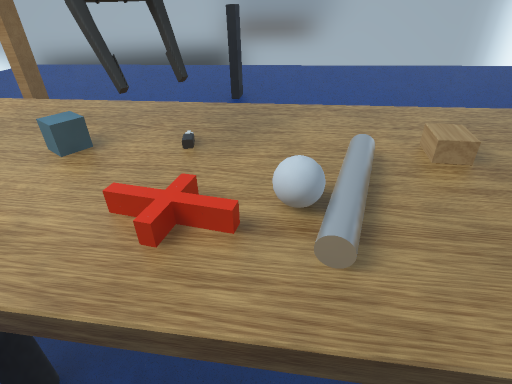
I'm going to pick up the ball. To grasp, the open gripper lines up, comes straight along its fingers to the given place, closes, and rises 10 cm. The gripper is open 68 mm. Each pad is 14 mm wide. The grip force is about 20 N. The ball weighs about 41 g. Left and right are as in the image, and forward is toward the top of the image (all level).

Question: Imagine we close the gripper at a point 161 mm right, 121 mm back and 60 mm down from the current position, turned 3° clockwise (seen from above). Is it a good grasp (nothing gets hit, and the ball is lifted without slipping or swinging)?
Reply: Yes.
